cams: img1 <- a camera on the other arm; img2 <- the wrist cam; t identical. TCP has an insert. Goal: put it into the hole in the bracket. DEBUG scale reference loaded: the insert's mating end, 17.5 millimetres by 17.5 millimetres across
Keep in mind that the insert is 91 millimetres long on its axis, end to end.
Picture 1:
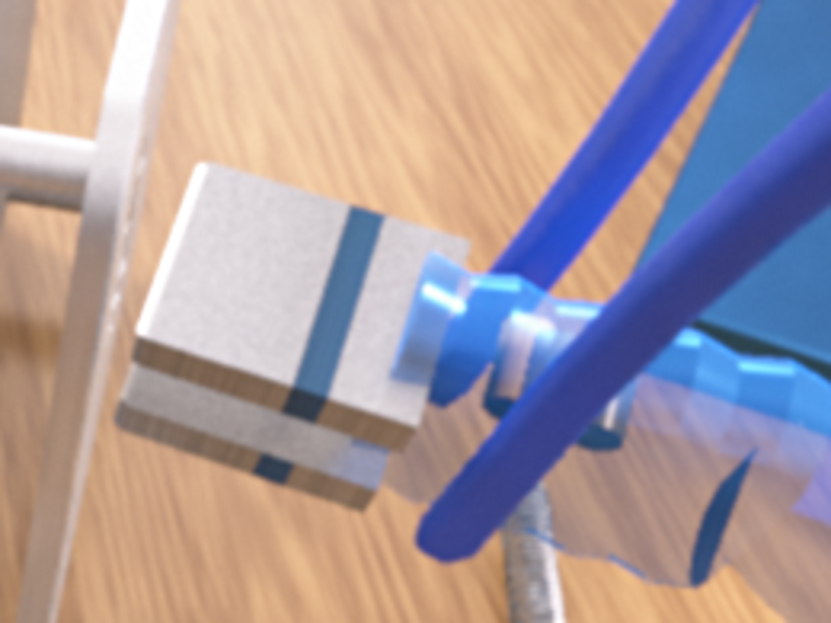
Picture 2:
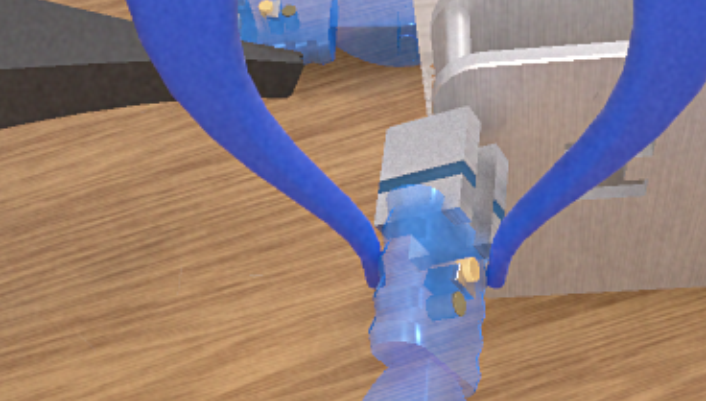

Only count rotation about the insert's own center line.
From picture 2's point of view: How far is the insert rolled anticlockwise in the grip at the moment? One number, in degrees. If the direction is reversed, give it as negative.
28.5

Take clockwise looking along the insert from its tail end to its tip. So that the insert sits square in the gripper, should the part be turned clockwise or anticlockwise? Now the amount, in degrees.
28.5° clockwise

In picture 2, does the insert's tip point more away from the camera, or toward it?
away
